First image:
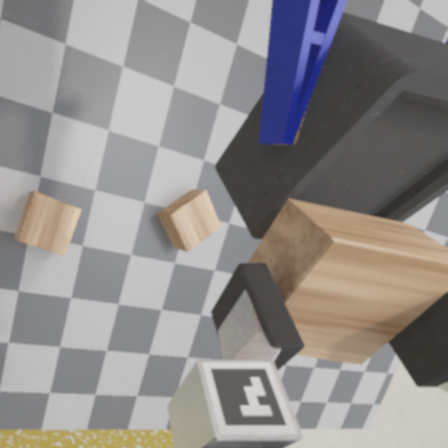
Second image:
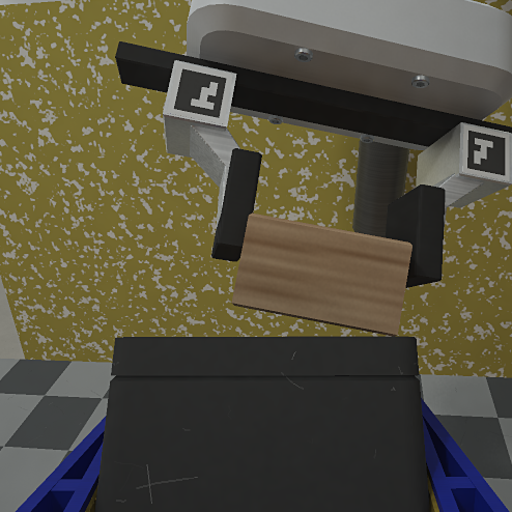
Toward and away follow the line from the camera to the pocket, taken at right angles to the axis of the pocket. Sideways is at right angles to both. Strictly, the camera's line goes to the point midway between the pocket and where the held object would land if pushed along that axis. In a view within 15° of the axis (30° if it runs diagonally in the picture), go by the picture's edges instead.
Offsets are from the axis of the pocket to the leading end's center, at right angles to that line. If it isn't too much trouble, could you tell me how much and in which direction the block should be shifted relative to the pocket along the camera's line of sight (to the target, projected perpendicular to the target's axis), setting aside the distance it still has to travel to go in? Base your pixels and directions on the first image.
3.6 mm toward the camera
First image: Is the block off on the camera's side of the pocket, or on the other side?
the other side
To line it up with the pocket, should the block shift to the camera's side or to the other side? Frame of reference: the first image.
the camera's side
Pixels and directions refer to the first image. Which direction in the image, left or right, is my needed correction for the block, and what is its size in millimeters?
Right, 27.9 mm
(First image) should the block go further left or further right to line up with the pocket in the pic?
further right
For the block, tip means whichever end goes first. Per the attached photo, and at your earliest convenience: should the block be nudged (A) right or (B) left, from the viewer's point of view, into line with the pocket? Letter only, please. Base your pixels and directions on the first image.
A
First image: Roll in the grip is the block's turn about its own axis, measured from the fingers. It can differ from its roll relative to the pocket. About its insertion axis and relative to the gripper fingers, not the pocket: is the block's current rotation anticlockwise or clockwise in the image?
clockwise
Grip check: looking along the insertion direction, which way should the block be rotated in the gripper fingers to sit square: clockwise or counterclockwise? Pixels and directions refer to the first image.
Counterclockwise
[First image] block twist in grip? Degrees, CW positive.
+11°
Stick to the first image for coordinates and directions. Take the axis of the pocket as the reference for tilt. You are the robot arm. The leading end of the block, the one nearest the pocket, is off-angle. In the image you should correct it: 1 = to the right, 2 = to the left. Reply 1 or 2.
1
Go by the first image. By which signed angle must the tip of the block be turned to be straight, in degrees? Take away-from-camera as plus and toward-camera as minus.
-17°
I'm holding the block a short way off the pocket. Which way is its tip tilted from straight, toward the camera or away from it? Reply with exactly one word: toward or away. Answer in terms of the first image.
away
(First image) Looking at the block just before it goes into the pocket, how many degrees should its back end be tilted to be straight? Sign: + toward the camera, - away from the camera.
-17°
